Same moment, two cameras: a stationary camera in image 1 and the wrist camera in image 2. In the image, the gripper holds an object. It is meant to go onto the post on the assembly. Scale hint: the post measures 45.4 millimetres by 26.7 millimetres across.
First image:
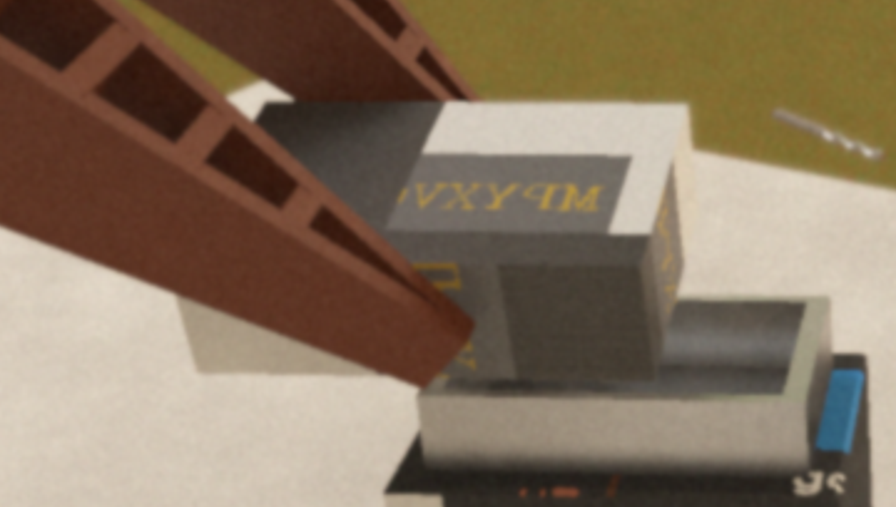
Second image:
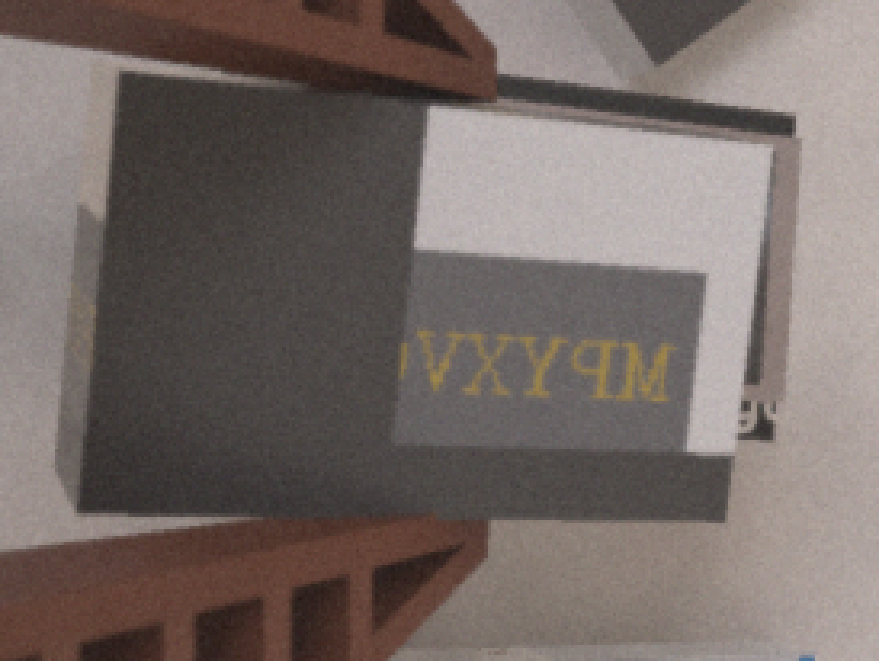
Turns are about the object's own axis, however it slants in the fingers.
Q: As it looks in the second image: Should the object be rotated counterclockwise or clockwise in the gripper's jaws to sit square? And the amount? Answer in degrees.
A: counterclockwise, 2.9°
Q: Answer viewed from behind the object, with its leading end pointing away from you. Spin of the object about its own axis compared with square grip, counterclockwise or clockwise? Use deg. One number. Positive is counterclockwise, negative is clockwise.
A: -2.9
